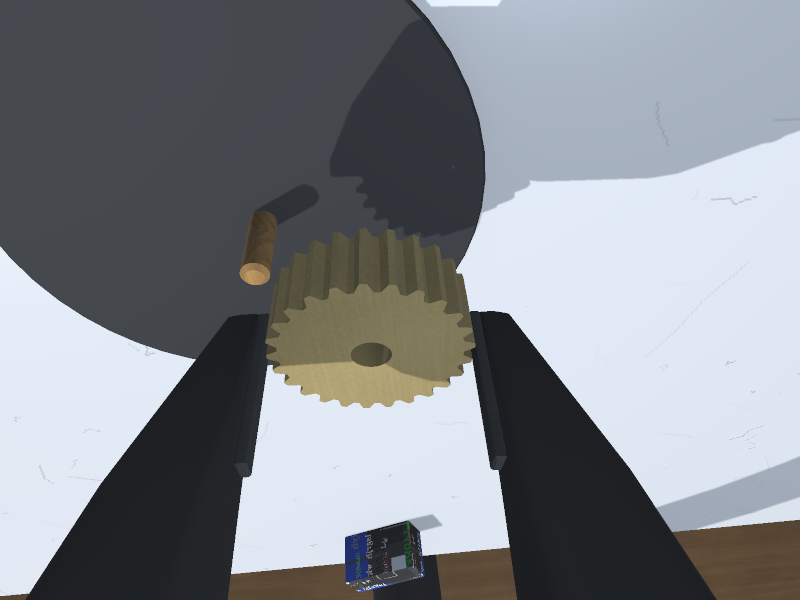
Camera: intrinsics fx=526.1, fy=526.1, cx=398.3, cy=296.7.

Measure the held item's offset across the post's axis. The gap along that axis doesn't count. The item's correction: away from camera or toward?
Away from the camera.
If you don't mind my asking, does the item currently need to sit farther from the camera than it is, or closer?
farther
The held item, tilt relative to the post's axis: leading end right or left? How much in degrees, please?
2° right
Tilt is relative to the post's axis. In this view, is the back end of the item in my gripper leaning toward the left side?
Yes
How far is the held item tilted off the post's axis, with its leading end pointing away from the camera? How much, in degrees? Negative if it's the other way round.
-5
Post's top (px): (254, 277)
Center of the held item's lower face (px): (370, 300)
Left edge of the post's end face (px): (244, 277)
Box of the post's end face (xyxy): [244, 270, 264, 284]
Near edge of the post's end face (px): (254, 270)
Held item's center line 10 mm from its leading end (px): (371, 334)
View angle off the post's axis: 42°
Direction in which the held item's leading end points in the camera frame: [-0.04, -0.74, 0.67]
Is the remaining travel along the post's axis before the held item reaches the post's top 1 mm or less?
No
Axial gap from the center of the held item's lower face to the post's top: 14 mm
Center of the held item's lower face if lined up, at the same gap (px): (248, 315)
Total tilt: 5°
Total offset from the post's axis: 29 mm
